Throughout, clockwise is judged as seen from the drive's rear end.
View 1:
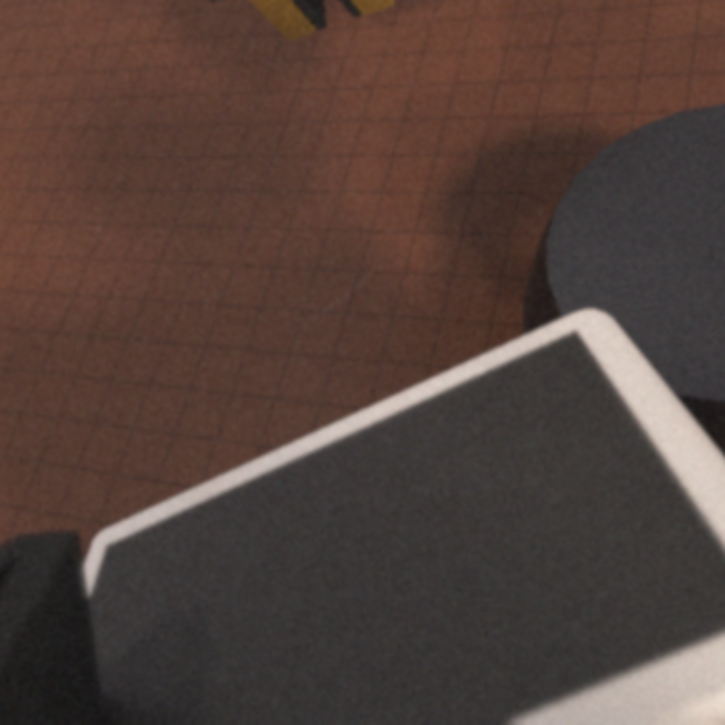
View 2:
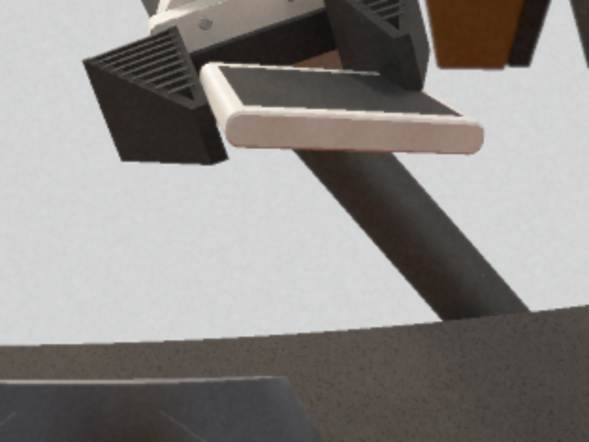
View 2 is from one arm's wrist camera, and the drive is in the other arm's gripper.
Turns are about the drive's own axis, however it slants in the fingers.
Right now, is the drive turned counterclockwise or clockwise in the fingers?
Counterclockwise
